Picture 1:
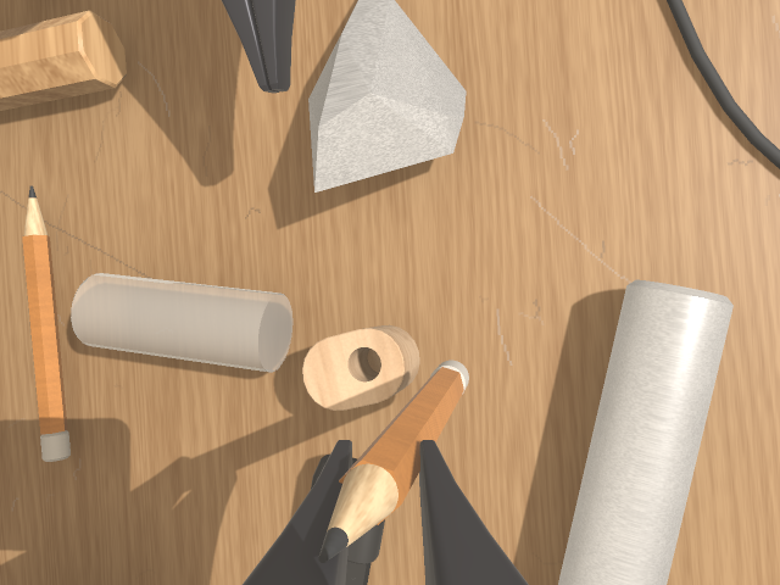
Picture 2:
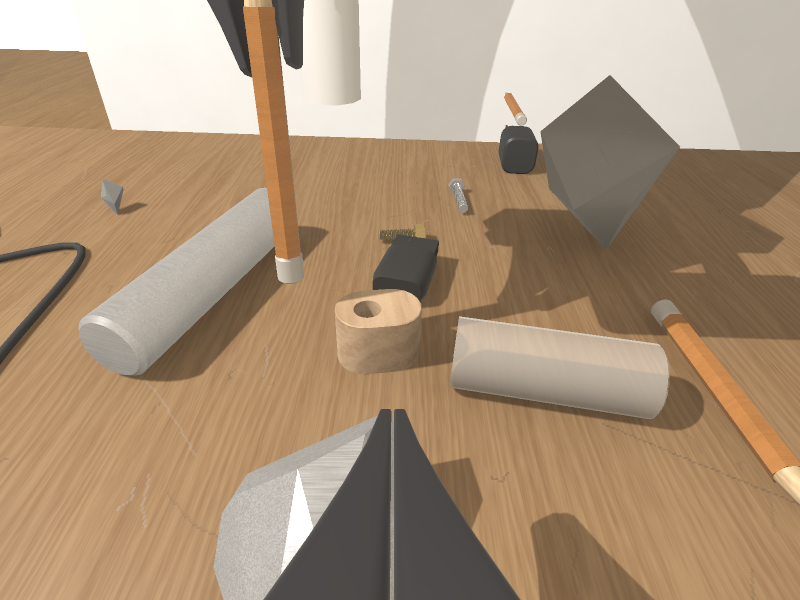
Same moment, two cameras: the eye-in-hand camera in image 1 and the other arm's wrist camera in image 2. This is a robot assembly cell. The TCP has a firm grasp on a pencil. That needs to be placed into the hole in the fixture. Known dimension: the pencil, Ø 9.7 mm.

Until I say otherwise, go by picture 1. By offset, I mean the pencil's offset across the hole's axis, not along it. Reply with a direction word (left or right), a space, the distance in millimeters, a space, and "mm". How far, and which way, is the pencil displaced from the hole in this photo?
right 28.6 mm

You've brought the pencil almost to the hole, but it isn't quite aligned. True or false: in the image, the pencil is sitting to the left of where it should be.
False

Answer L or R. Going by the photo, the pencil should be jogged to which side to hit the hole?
L

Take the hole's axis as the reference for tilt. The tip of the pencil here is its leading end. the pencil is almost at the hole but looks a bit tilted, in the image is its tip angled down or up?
its tip is angled up.

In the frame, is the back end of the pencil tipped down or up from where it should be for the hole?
down

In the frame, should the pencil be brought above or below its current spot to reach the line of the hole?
Above

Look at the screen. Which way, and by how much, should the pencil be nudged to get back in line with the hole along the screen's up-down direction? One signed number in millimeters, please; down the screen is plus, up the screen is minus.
-1.6 mm
